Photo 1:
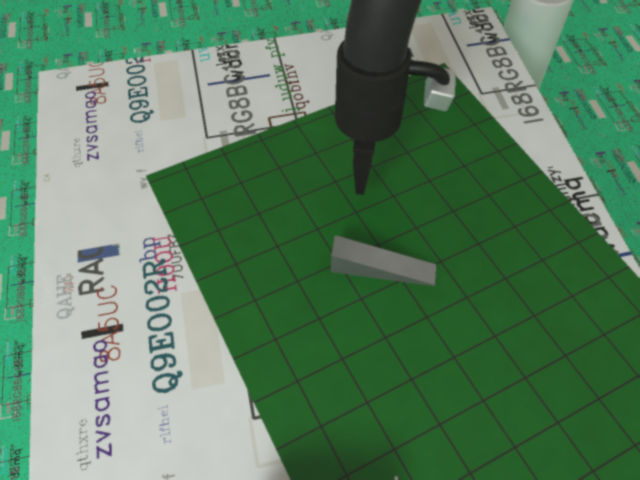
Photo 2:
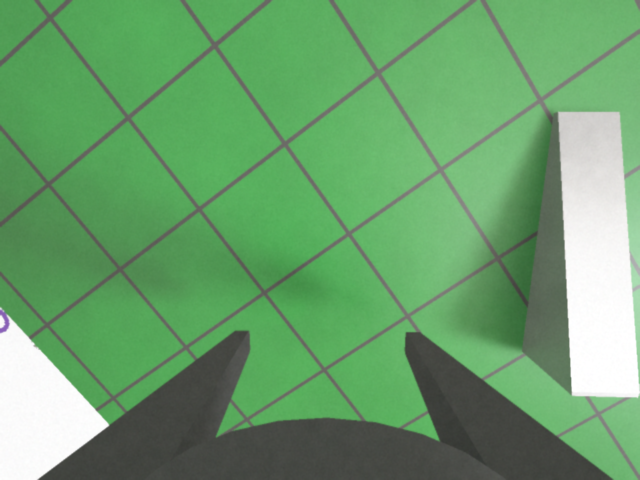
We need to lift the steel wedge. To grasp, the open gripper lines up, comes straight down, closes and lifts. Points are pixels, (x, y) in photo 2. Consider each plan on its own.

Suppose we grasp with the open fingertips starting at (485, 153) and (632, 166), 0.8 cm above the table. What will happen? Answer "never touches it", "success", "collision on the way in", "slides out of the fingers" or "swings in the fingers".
slides out of the fingers

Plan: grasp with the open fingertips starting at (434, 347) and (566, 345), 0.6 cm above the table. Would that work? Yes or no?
No

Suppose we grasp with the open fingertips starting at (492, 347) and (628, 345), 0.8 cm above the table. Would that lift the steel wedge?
Yes.

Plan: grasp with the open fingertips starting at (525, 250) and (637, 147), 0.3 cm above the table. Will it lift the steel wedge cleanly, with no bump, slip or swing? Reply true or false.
false

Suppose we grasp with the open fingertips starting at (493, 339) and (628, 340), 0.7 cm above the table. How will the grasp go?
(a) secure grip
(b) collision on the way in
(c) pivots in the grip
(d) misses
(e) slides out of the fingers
a
